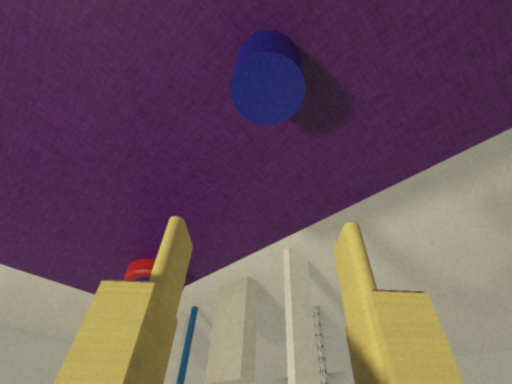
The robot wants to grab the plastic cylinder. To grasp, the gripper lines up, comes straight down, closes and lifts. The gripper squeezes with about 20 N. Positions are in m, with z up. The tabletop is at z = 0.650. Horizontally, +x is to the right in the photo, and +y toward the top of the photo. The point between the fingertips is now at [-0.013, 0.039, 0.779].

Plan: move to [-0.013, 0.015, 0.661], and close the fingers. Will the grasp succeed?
No
